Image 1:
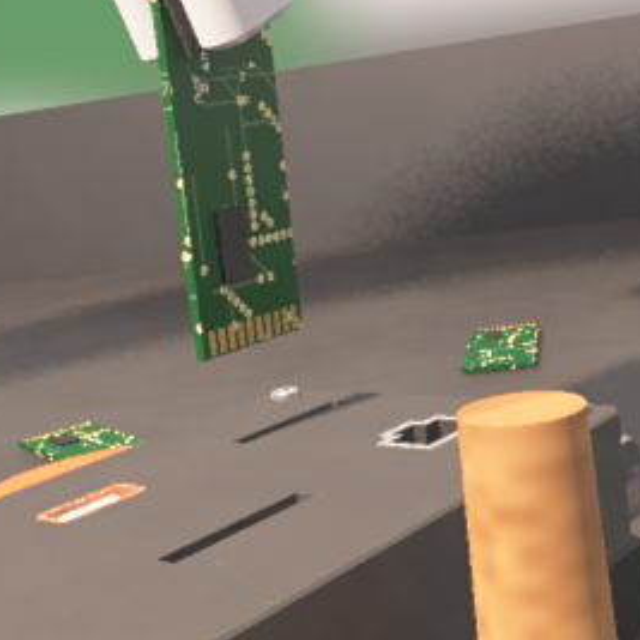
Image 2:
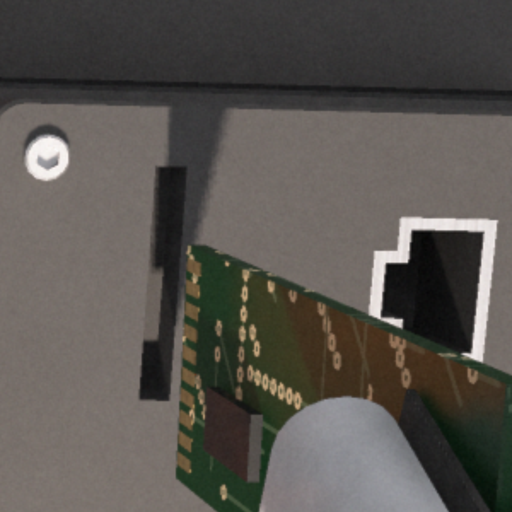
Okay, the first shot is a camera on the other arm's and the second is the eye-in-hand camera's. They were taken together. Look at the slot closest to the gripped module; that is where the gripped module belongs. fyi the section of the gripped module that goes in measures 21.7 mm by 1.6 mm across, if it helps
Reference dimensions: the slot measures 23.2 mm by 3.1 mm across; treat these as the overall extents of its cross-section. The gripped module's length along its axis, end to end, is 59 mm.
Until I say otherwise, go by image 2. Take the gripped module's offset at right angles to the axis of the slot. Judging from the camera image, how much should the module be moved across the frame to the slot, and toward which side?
1 mm toward the right

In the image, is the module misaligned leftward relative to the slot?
Yes

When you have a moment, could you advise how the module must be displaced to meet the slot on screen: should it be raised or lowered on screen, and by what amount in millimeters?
Raised, 5 mm

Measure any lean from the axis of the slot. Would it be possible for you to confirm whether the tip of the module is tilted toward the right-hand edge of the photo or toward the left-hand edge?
It is tilted toward the left-hand edge.

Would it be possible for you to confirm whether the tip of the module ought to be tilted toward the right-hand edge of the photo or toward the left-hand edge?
It ought to be tilted toward the right-hand edge.
